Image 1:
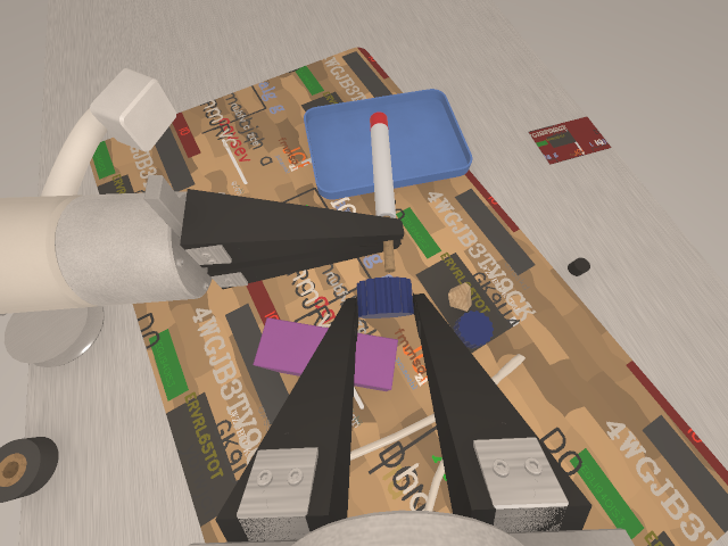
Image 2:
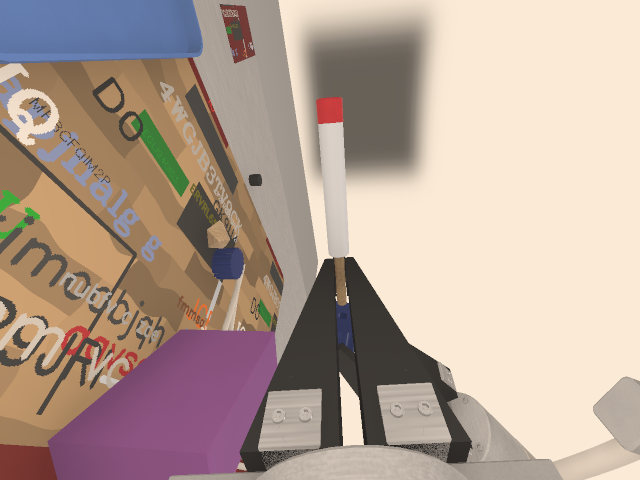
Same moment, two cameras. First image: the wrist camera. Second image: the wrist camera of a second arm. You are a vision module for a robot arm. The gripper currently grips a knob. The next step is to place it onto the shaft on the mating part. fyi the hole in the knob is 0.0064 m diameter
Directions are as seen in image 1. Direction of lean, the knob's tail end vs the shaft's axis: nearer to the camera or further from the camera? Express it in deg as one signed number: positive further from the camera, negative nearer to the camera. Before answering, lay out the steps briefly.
If it were straight, the knob would be seen about 70° from end-on
It's seen about 79° from end-on
Its tail end leans 79 - 70 = 9° further from the camera, so its leading end points nearer to the camera
Final answer: 9

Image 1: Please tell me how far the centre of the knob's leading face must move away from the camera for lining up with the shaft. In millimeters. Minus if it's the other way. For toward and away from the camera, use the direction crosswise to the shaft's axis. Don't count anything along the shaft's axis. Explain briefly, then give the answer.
Image 1: leading end at (383, 282), shaft at (390, 270)
Image 2: leading end at (343, 315), shaft at (342, 302)
Let g be the gap along the axis, d the offset away from image 1's camera, and s the offset to the right in image 1
s ≈ -4.2 mm
In image 1 it looks 6.6 mm out along the axis: 0.93 g + 0.38 d = 6.6
In image 2 it looks 0.1 mm across the axis (right is positive): -0.99 d + 0.16 s = 0.1
Solving: g = 7.4 mm, d = -0.8 mm
Final answer: 0.8

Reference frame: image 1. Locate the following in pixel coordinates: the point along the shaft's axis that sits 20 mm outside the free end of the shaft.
(392, 303)

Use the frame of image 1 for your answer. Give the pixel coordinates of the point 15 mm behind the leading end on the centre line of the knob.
(385, 308)

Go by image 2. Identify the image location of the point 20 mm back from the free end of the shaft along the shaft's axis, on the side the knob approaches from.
(343, 326)

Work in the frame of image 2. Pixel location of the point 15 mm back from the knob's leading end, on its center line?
(340, 333)

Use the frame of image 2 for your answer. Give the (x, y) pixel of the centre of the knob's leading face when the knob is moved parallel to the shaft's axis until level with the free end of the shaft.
(342, 306)

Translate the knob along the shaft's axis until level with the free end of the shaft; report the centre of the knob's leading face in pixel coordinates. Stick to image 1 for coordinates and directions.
(383, 270)
